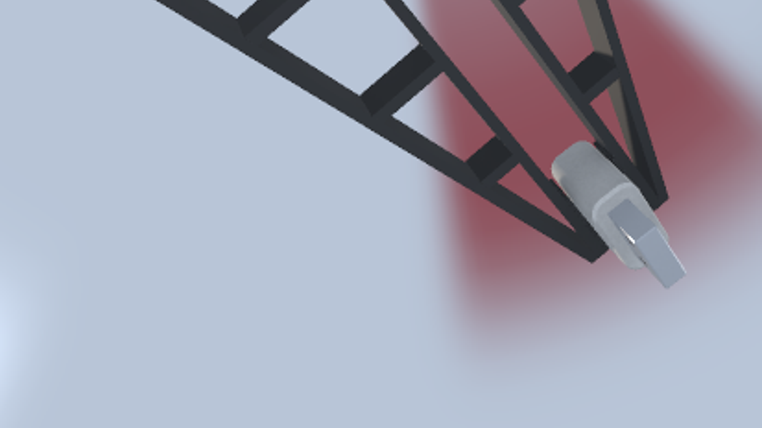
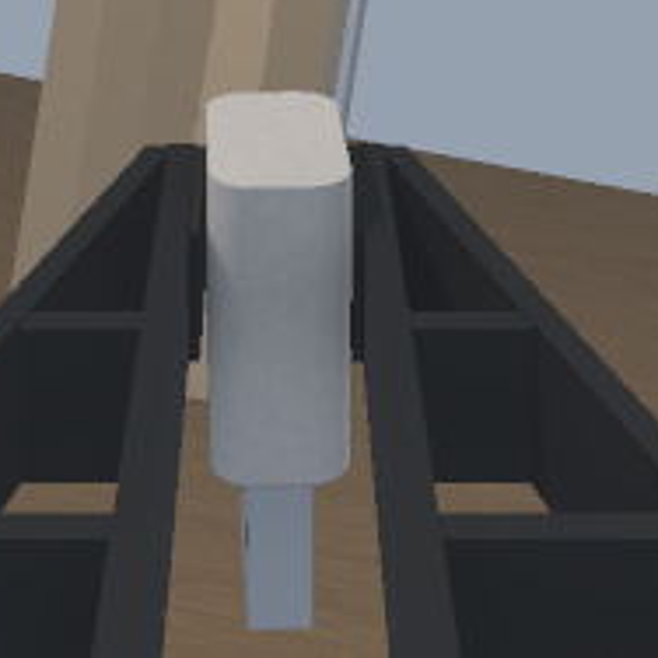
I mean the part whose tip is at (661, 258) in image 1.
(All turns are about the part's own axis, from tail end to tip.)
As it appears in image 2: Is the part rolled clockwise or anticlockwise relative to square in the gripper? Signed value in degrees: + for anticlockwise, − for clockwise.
+3
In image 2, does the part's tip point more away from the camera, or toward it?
away
